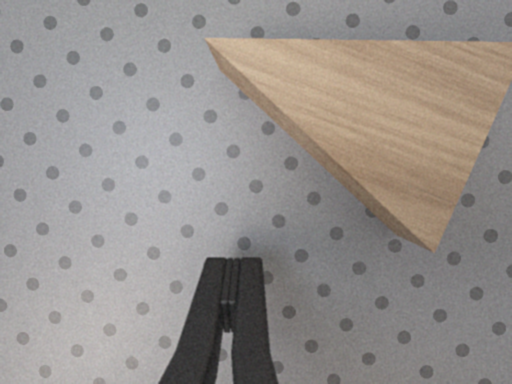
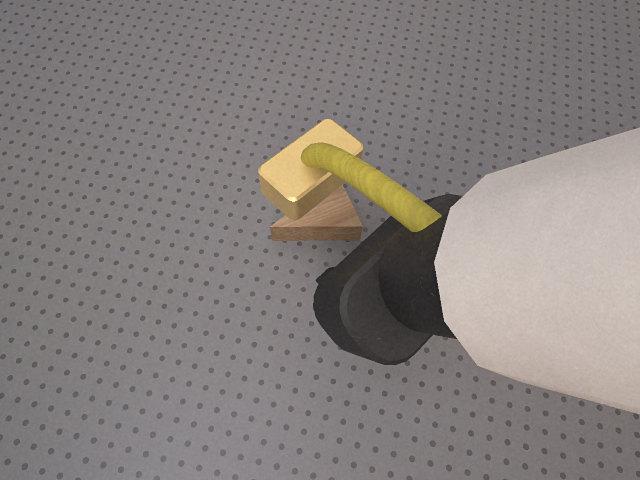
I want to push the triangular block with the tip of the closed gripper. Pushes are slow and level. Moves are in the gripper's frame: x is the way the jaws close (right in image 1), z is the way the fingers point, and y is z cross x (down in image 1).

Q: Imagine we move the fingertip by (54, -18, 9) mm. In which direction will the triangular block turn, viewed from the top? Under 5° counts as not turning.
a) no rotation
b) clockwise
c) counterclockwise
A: c
